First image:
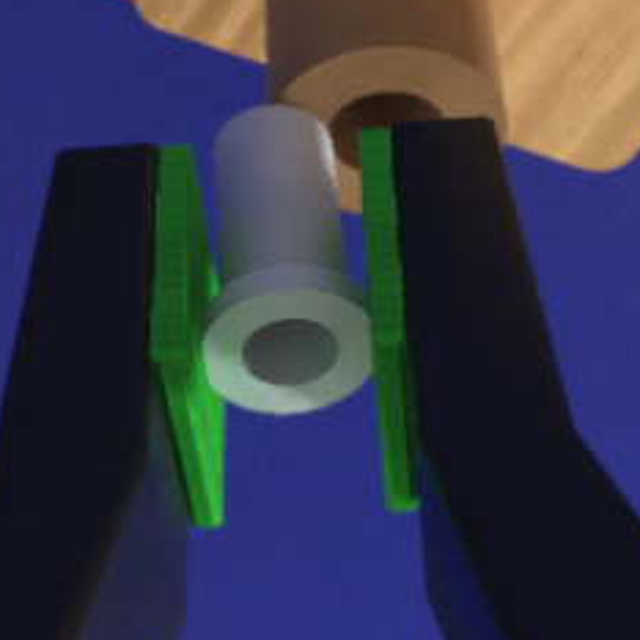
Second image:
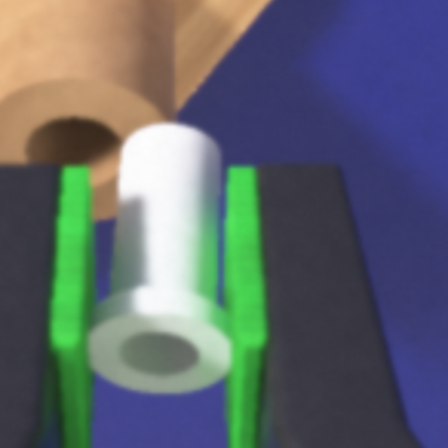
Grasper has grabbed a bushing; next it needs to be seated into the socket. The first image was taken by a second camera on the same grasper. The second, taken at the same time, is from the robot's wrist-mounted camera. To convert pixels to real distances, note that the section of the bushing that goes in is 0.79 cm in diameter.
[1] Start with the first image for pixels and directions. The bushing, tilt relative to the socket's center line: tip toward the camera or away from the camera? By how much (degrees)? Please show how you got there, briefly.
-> Tip at (272, 150)
10 mm back along its center line: (281, 254)
If it were straight, that would be at (274, 265)
The difference has a component of 9.9 px toward the camera
At about 10.2 px/mm, that's 9.9 / 10.2 = 1.0 mm
Its rear end leans asin(1.0 / 10) = 6° that way, so its tip points away from the camera
Final answer: Away, 6°
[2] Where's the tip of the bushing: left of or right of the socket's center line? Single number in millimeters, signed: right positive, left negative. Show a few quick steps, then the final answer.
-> Tip at (272, 150), socket at (387, 134)
Gap along the axis ≈ 0.6 mm
Pushed straight in, it lands at (272, 144)
Its miss has a component of 115.7 px left
Scale that way ≈ 14.81 px/mm
Offset = 115.7 / 14.81 = 7.8 mm
Final answer: -7.8
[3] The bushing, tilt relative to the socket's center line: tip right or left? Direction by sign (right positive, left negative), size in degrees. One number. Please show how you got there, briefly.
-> Tip at (272, 150)
10 mm back along its center line: (281, 254)
If it were straight, that would be at (274, 265)
The difference has a component of 8.4 px right
At about 15.86 px/mm, that's 8.4 / 15.86 = 0.5 mm
Its rear end leans asin(0.5 / 10) = 3° that way, so its tip points left
Final answer: -3
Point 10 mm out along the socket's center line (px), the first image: (396, 247)
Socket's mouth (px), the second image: (75, 153)
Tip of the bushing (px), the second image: (172, 157)
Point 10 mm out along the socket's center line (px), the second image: (69, 245)
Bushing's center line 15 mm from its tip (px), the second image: (161, 314)
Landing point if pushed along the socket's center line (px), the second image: (172, 152)
